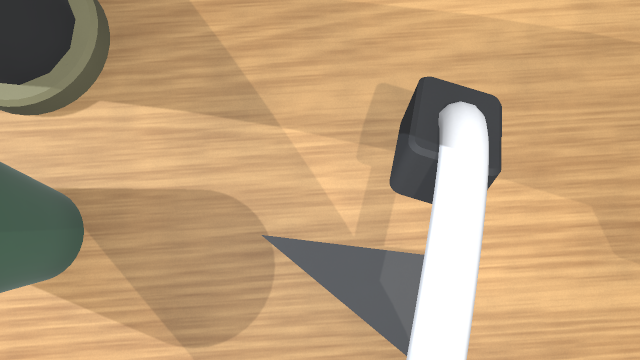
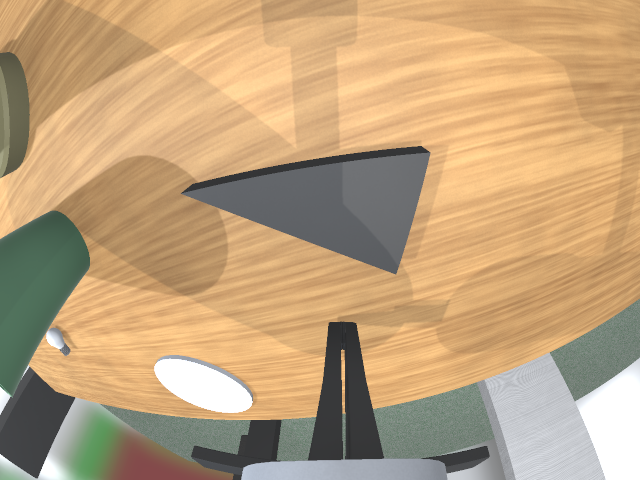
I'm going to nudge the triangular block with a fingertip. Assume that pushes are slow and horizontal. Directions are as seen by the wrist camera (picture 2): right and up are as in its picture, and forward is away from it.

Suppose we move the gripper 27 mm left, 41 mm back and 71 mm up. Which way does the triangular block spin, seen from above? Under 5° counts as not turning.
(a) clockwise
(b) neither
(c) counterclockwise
a

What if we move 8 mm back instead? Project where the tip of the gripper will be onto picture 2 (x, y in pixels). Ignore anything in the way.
[343, 329]

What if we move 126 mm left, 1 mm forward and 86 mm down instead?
[166, 421]

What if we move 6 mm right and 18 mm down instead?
[351, 352]
